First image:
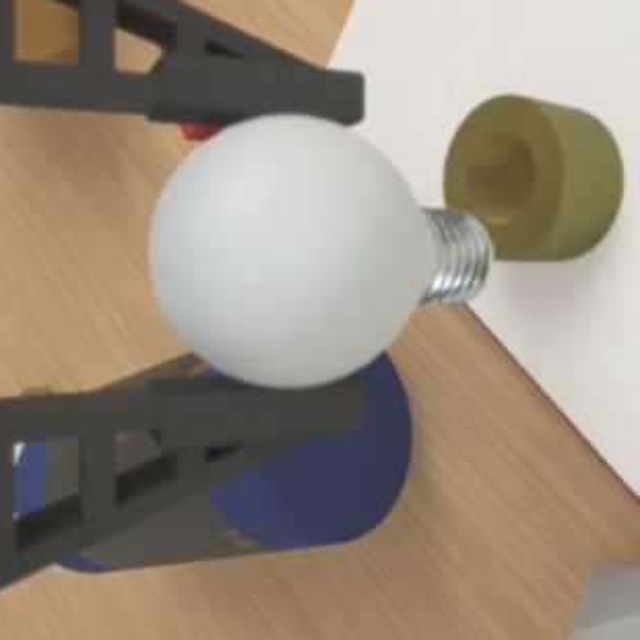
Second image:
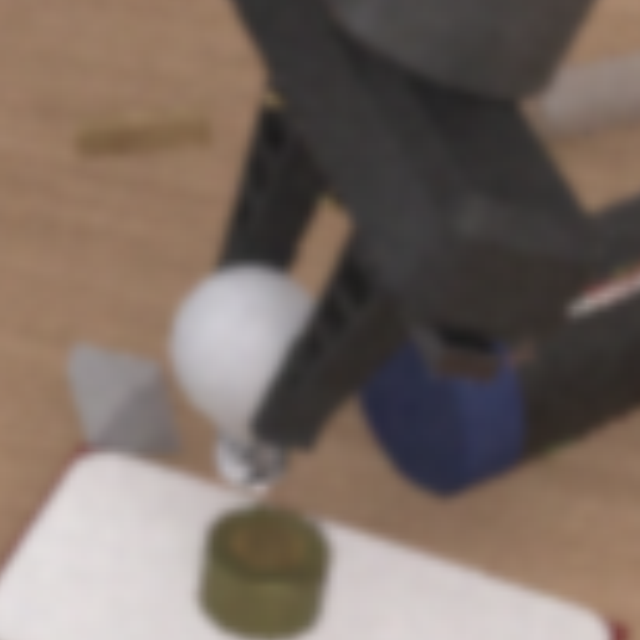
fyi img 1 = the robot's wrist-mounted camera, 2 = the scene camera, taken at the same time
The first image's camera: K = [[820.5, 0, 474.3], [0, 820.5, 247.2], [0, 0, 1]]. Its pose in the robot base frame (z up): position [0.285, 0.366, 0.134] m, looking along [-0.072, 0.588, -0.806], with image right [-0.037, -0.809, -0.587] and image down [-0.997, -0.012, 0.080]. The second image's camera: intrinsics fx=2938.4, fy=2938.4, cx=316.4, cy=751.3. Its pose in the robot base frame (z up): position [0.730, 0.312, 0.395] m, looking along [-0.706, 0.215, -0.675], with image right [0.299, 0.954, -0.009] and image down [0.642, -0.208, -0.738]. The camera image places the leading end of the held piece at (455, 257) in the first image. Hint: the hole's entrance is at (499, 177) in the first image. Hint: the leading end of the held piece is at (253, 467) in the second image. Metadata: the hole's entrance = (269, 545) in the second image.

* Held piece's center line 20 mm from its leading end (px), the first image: (362, 254)
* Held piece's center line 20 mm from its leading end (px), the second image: (251, 393)
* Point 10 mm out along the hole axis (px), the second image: (275, 507)
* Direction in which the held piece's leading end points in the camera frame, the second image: [0.01, 0.65, 0.76]
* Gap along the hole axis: 10.1 mm
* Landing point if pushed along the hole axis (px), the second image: (247, 505)
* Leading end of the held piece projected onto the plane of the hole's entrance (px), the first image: (501, 258)

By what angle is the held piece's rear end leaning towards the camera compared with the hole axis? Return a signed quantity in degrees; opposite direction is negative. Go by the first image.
+9

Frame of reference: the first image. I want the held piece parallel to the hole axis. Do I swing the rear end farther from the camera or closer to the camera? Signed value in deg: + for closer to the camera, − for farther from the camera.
-9

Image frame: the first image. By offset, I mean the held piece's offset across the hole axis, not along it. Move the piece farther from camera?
Yes

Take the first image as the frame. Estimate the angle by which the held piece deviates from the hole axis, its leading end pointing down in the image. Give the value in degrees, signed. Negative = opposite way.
+2

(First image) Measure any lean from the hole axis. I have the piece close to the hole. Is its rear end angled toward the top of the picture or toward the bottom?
Top

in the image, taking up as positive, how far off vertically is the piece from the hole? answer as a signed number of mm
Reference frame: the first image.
-12.3 mm

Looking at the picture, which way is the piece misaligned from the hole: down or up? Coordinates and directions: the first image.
Down
